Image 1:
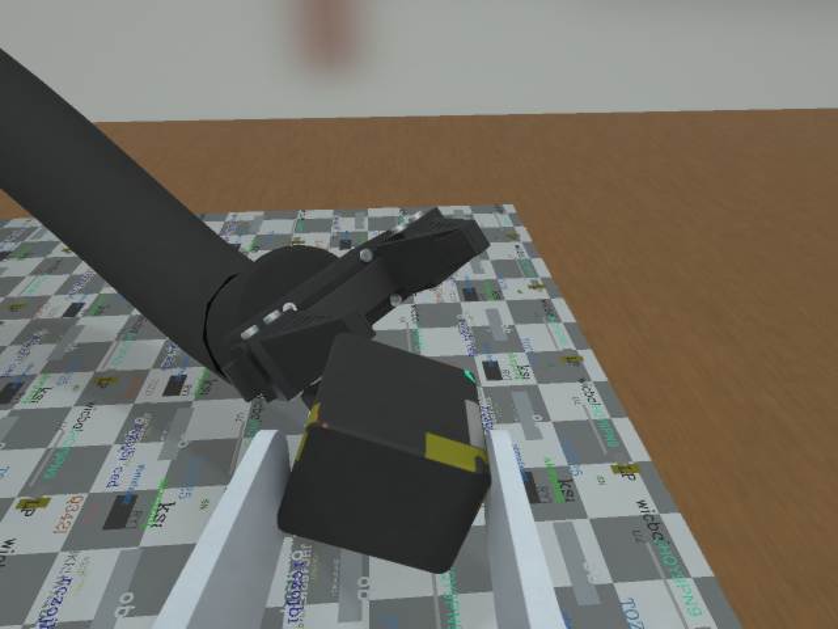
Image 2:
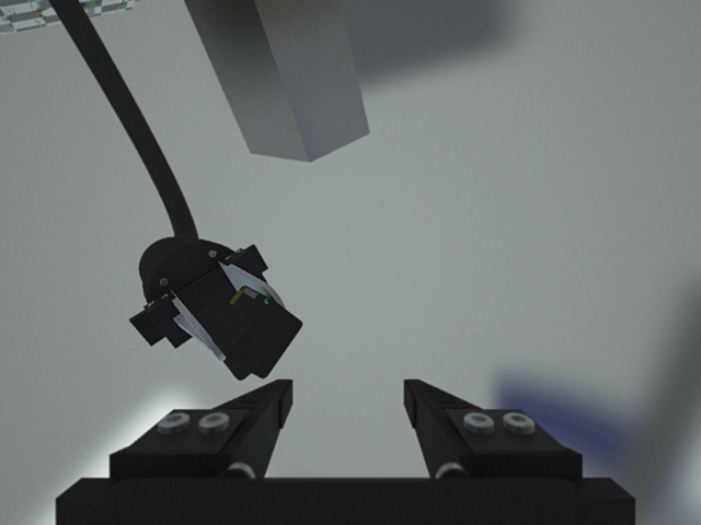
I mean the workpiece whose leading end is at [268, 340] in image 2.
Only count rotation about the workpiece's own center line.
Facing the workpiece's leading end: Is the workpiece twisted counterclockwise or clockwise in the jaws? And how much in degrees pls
Counterclockwise, 20 degrees
